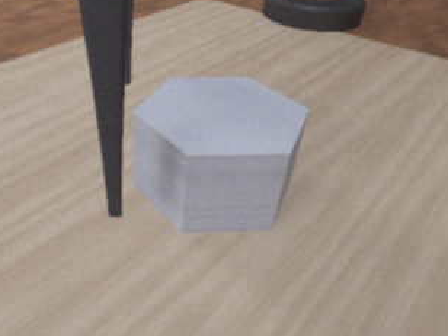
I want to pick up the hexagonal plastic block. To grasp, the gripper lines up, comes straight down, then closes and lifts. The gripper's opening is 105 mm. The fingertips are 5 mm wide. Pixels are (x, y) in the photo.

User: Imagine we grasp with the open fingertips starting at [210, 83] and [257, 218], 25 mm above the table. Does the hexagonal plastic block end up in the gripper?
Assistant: Yes
